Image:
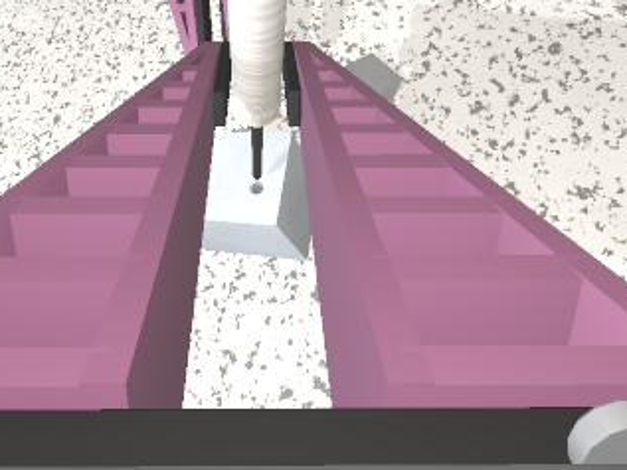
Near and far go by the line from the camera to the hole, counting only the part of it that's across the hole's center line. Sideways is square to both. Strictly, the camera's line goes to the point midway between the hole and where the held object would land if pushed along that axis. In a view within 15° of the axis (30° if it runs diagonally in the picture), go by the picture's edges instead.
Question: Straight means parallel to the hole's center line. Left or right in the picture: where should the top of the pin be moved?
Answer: Left
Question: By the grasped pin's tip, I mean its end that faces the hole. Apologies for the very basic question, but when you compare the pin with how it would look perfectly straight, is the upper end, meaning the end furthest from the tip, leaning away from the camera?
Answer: No
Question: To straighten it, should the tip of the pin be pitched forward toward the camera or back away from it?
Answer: The tip should be pitched forward toward the camera.
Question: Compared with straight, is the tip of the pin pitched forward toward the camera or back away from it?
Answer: The tip is pitched back away from the camera.
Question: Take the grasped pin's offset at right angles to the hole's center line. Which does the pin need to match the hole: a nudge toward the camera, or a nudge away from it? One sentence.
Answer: It needs a nudge away from the camera.
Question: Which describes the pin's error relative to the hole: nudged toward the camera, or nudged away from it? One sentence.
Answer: It's nudged toward the camera.
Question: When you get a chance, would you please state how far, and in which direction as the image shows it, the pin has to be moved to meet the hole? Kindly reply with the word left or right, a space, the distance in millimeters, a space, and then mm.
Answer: left 1.2 mm
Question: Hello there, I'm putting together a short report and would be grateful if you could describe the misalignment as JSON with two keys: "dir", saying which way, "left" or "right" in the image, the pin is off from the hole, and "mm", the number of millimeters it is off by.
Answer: {"dir": "right", "mm": 1.2}
